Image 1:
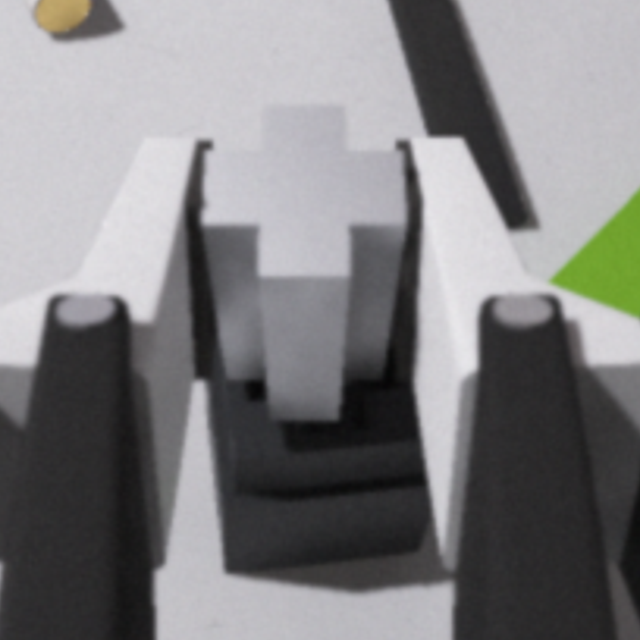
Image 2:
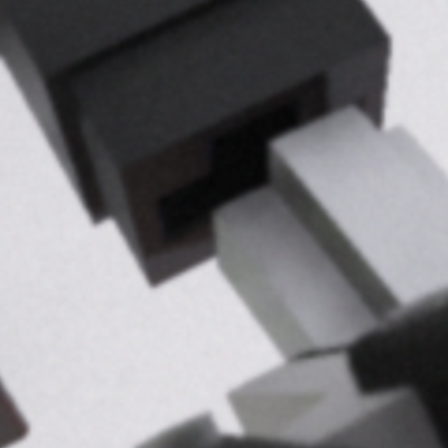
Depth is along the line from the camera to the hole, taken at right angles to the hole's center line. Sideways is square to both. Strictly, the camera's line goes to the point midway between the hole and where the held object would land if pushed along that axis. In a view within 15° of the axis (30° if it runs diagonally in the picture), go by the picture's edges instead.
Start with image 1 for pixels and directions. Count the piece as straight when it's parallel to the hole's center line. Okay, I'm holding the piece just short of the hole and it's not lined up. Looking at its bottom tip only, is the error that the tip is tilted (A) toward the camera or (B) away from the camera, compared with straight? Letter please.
B
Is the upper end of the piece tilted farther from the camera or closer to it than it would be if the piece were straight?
closer
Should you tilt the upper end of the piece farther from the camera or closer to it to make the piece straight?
farther
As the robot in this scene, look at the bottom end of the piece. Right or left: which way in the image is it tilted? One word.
right
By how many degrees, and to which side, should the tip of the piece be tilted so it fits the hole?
2° to the left
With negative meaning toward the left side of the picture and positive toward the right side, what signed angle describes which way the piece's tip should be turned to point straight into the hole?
-2°
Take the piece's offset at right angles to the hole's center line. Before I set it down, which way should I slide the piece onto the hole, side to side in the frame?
Right
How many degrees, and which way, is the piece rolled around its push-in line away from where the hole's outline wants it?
8° clockwise.
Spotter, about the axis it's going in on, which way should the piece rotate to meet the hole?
Counterclockwise
